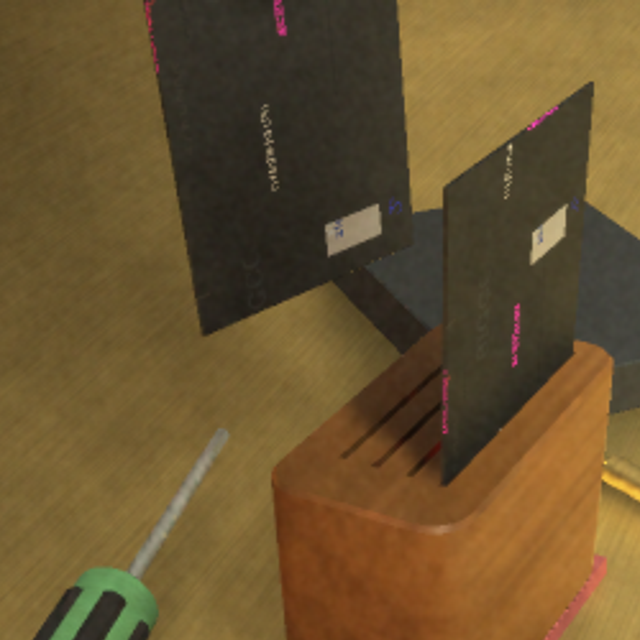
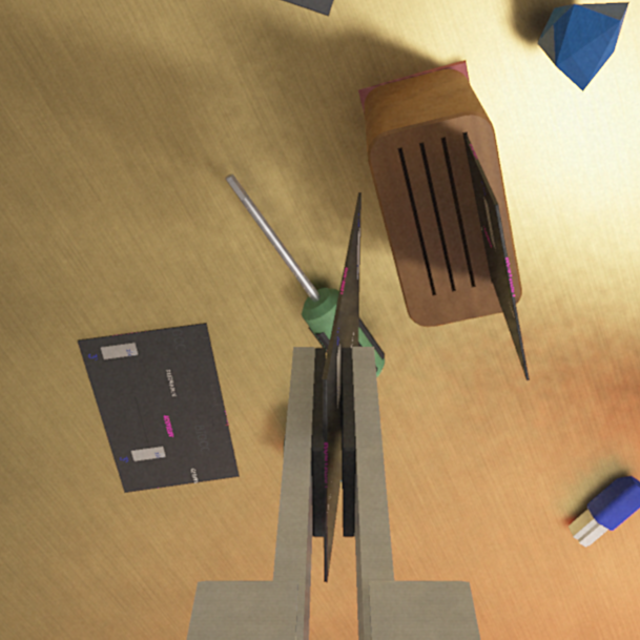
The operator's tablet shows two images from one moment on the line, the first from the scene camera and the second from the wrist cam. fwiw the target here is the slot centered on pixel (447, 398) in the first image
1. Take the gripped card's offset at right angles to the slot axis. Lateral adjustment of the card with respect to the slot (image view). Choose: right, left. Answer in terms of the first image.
Right
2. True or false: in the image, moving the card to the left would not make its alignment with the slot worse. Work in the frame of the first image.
False
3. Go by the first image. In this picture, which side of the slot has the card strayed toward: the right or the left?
It has strayed toward the left.
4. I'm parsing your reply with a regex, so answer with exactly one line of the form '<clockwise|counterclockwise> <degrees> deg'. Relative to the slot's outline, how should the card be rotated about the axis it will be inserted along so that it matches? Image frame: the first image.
counterclockwise 15 deg
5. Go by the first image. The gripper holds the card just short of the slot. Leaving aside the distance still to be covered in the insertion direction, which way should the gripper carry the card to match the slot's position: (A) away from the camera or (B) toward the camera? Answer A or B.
B
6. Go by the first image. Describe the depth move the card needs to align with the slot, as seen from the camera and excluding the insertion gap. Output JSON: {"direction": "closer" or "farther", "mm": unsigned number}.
{"direction": "closer", "mm": 11.8}
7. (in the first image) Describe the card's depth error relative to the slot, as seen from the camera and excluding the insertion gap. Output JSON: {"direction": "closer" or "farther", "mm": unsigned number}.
{"direction": "farther", "mm": 11.8}
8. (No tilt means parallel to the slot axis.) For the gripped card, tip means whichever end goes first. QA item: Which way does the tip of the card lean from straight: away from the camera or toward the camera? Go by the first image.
The tip leans 4° toward the camera.
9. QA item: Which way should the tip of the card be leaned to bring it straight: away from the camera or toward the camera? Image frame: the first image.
The tip should be leaned 4° away from the camera.
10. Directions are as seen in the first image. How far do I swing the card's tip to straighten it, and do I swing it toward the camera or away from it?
4°, away from the camera
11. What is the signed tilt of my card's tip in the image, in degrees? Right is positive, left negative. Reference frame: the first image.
3°
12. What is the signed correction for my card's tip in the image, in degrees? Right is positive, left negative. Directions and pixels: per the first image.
-3°
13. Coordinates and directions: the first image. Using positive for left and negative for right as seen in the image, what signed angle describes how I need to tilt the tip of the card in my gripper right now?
3°
